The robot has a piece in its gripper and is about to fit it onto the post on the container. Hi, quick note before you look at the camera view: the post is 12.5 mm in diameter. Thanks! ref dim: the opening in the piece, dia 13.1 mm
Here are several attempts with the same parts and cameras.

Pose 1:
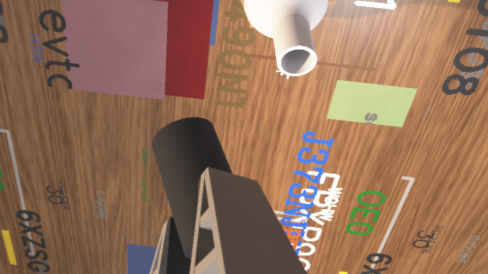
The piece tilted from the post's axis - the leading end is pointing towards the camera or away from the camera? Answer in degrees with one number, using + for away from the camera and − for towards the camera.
-10

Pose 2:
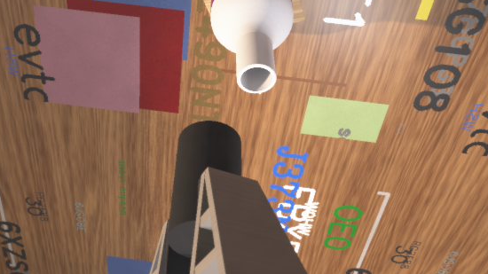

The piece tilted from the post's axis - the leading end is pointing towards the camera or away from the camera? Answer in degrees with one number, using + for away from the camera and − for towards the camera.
2

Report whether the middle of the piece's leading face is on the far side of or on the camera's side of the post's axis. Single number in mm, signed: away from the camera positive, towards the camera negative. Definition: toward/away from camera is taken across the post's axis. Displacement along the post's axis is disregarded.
0.9

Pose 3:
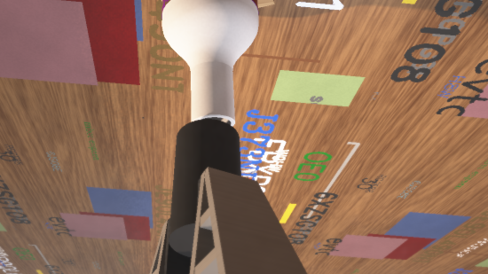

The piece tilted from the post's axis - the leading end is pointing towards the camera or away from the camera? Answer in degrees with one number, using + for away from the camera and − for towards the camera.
20

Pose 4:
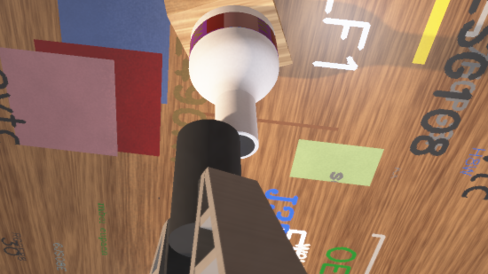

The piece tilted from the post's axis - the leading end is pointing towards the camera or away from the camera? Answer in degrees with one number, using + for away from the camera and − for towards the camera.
0

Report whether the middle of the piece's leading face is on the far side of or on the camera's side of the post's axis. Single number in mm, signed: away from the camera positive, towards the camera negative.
-3.4

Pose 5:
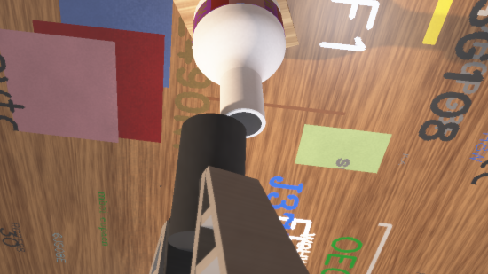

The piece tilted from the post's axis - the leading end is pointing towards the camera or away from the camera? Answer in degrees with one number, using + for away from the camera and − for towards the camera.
-10

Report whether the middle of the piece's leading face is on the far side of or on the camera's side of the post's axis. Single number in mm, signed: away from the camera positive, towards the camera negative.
0.0

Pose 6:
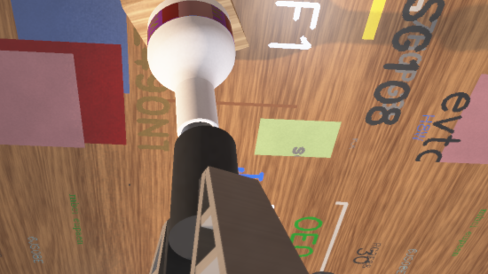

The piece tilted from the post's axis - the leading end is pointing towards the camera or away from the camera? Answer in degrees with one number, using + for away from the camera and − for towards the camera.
12

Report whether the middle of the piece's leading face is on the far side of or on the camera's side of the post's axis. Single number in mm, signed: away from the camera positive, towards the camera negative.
-0.8

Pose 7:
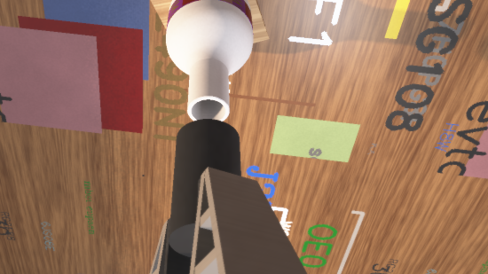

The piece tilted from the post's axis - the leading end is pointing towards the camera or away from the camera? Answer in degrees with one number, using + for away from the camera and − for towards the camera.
0

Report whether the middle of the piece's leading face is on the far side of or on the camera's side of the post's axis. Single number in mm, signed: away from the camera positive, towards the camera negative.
0.0

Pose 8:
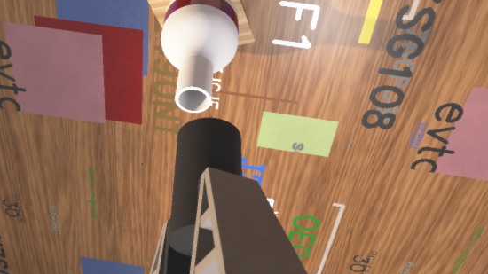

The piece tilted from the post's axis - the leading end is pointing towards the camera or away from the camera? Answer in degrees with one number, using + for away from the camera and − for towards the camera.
-3

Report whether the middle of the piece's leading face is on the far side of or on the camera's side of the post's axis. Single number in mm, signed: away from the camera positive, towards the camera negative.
-14.0
